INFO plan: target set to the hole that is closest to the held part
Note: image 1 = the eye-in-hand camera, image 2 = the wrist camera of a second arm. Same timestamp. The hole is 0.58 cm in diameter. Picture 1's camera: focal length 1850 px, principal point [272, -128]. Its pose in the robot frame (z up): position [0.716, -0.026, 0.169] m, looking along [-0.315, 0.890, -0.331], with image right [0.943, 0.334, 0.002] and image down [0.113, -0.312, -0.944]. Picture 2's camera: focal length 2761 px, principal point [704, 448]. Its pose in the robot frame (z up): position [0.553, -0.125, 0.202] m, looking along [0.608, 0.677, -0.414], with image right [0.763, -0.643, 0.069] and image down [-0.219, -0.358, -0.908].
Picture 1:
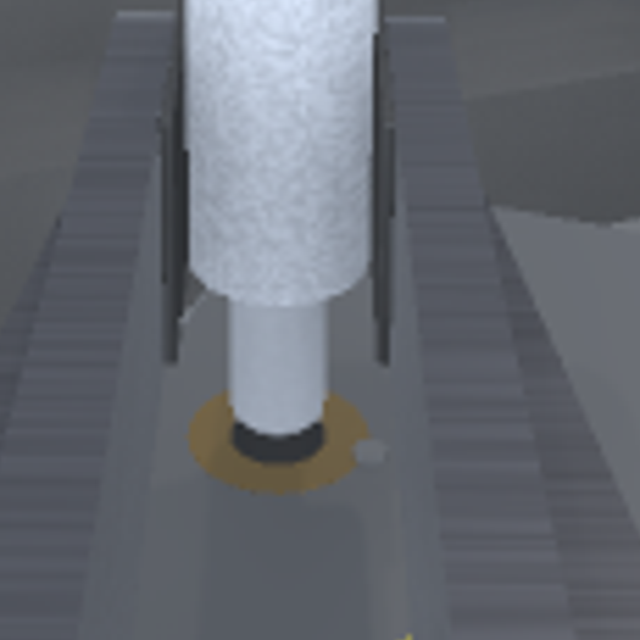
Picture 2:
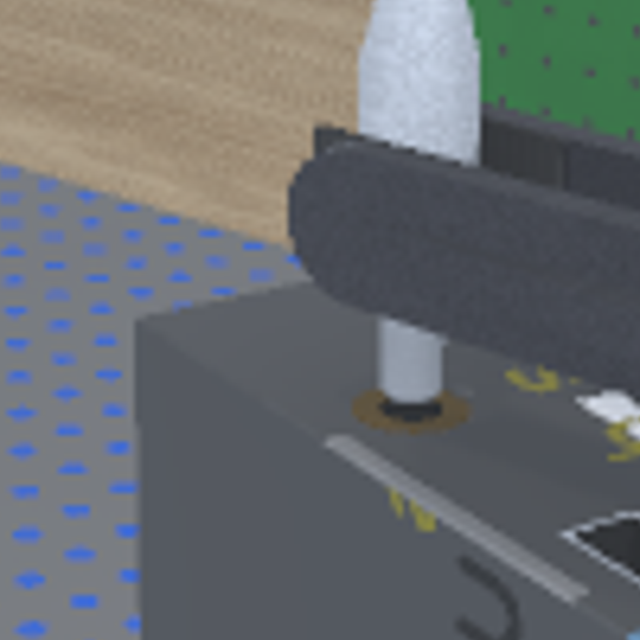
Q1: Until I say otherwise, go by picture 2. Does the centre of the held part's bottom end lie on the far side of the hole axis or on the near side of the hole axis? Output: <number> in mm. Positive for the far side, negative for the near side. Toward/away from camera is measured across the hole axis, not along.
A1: 0
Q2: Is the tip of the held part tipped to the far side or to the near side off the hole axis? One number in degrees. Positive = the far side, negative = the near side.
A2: 0
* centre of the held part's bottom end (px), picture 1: [278, 416]
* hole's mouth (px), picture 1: [278, 435]
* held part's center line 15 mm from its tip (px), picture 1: [279, 194]
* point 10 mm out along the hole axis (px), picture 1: [278, 290]
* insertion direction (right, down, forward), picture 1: [0.00, 0.94, 0.33]
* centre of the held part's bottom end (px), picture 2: [411, 395]
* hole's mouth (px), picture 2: [411, 408]
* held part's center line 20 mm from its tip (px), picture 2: [416, 185]
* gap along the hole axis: 1 mm
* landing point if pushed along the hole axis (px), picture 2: [410, 408]
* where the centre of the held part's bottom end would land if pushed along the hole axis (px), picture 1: [277, 434]
